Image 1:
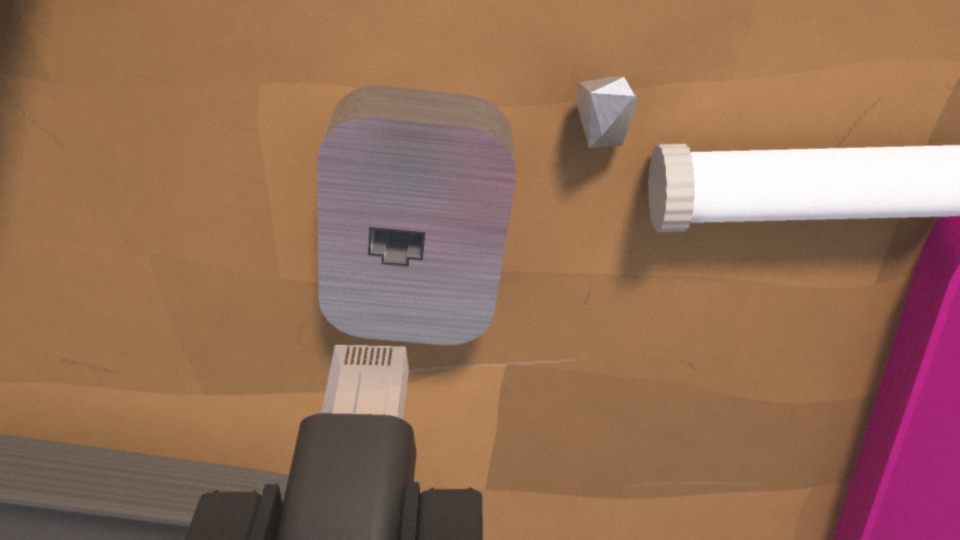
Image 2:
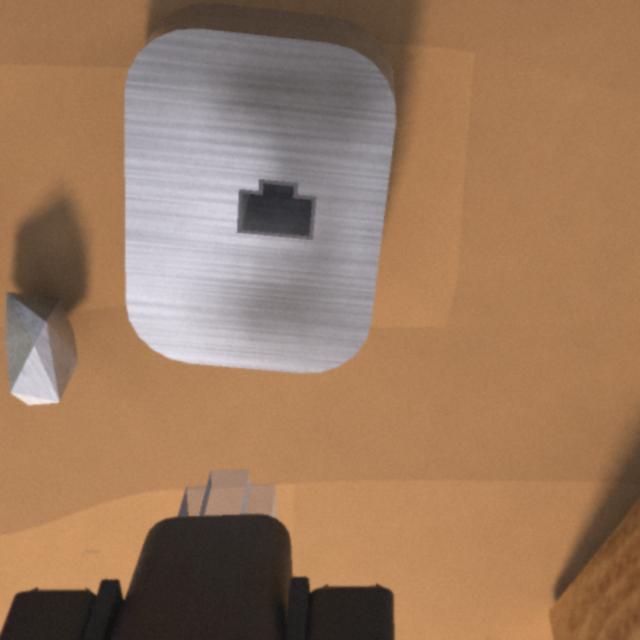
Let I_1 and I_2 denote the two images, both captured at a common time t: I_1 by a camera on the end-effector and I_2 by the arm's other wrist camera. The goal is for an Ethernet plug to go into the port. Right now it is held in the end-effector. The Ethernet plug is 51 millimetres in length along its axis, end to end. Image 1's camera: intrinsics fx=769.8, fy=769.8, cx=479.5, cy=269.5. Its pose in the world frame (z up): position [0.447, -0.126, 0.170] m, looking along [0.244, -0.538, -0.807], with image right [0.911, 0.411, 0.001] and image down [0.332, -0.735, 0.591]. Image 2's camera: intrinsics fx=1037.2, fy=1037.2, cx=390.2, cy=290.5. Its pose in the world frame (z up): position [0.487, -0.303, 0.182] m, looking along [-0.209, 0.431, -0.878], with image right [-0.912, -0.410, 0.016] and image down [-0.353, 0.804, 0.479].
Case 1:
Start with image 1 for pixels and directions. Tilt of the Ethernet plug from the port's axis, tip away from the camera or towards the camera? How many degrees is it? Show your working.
If it were straight, the Ethernet plug would be seen about 43° from end-on
It's seen about 56° from end-on
Its back end leans 56 - 43 = 13° away from the camera, so its tip points towards the camera
So: towards, 13°

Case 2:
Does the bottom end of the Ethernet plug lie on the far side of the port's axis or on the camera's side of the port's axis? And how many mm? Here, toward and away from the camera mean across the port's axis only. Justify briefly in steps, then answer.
Image 1: tip at (372, 356), port at (396, 243)
Image 2: tip at (232, 506), port at (276, 214)
Let g be the gap along the axis, d the offset away from image 1's camera, and s the offset to the right in image 1
s ≈ -1.1 mm
In image 1 it looks 19.2 mm out along the axis: 0.57 g + 0.82 d = 19.2
In image 2 it looks 38.9 mm out along the axis: 0.42 g - 0.91 d + 0.03 s = 38.9
Solving: g = 57.2 mm, d = -16.4 mm
So: camera's side, 16.4 mm

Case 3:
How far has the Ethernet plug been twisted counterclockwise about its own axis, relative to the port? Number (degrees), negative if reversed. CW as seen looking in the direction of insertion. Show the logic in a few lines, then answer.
Across its tip, its midline runs from (338, 355) to (407, 357)
Matched to the port, that would run from (337, 353) to (407, 359)
So it's rolled about 7° counterclockwise
So: 7
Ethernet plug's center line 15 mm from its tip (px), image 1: (360, 436)
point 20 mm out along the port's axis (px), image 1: (388, 295)
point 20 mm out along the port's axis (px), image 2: (266, 267)
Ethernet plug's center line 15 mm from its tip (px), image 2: (220, 567)
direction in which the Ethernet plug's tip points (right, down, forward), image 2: [-0.05, -0.28, 0.96]
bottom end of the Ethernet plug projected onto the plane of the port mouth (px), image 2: (269, 297)
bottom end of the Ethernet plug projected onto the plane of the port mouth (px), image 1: (400, 184)

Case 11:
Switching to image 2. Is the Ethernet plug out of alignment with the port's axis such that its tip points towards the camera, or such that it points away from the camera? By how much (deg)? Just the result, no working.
away, 12°

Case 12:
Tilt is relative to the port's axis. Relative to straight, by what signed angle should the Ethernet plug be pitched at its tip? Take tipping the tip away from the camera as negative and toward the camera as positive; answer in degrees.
+12°
